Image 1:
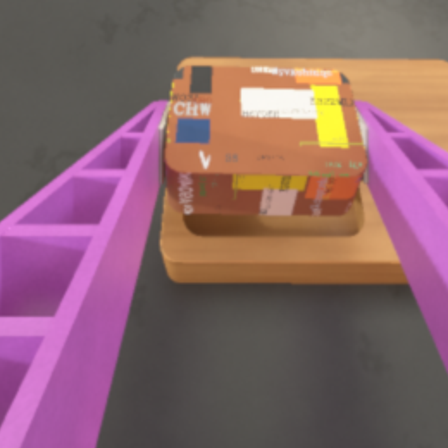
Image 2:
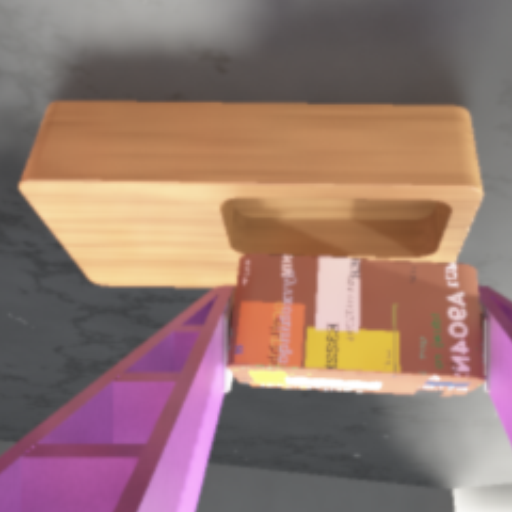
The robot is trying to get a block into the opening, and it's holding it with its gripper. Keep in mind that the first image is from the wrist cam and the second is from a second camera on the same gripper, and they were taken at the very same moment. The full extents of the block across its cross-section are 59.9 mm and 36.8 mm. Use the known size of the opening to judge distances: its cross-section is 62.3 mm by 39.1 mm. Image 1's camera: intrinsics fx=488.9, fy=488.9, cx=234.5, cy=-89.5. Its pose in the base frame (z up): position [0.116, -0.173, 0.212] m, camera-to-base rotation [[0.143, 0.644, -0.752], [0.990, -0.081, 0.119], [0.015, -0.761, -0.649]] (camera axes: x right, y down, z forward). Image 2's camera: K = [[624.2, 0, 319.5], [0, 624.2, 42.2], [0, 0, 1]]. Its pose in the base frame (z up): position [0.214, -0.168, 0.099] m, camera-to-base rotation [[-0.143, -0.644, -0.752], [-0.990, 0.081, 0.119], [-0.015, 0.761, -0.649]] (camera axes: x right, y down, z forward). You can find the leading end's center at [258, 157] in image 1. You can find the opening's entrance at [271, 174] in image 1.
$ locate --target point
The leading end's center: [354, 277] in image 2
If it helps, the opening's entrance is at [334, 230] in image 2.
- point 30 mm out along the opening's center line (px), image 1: [277, 136]
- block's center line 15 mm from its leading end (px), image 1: [261, 133]
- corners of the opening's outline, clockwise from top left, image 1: [189, 120], [347, 122], [368, 237], [180, 236]
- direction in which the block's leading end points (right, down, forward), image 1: [-0.05, 0.82, 0.57]
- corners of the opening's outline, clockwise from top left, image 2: [216, 196], [456, 200], [435, 258], [232, 255]
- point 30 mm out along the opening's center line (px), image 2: [334, 343]
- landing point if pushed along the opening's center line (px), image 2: [353, 230]
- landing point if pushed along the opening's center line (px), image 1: [256, 173]
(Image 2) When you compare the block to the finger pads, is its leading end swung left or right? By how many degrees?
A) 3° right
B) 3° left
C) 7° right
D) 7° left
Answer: A
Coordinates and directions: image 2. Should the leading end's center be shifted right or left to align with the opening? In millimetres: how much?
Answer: left, 5.4 mm
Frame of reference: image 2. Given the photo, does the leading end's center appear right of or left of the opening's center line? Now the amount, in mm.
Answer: right, 5.4 mm
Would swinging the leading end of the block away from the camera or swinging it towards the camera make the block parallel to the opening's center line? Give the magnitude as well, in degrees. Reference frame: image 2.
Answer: away, 5°
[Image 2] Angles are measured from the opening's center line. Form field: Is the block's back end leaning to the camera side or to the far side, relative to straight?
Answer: The back end leans 5° to the far side.
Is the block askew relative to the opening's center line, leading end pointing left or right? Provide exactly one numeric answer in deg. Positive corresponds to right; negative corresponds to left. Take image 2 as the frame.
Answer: 2
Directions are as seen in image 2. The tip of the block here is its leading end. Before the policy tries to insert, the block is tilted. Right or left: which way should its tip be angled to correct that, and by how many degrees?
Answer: Left, 2 degrees
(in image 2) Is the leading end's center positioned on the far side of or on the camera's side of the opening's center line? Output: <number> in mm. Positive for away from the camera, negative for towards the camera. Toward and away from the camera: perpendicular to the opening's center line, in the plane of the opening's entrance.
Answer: 0.5
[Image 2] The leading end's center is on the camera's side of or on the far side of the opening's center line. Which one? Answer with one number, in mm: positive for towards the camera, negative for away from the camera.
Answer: -0.5
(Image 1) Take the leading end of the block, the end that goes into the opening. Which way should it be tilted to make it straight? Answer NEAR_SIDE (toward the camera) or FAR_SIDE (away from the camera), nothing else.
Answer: FAR_SIDE
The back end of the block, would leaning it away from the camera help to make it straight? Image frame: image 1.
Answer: No
